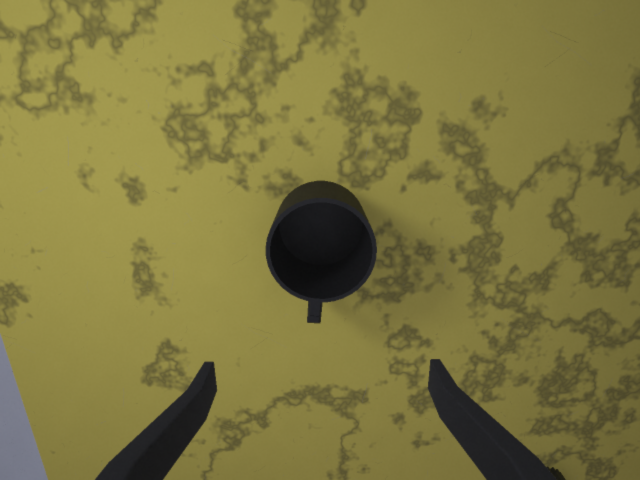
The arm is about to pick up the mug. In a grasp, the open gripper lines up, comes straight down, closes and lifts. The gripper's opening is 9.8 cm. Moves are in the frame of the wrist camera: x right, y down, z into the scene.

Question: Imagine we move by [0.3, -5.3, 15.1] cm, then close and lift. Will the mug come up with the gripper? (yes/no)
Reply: yes

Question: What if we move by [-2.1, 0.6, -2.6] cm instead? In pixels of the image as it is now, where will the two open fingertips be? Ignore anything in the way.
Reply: [144, 414] and [393, 411]

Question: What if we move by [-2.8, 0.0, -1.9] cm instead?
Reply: [135, 392] and [374, 390]

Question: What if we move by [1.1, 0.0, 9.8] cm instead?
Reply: [268, 327] and [405, 326]

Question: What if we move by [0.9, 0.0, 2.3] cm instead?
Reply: [245, 361] and [434, 358]

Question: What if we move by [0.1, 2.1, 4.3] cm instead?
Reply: [237, 386] and [408, 384]

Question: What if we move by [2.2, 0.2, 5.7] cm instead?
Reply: [278, 345] and [439, 344]

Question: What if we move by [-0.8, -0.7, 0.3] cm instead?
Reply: [200, 360] and [410, 357]

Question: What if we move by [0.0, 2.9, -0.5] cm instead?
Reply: [212, 445] and [432, 443]
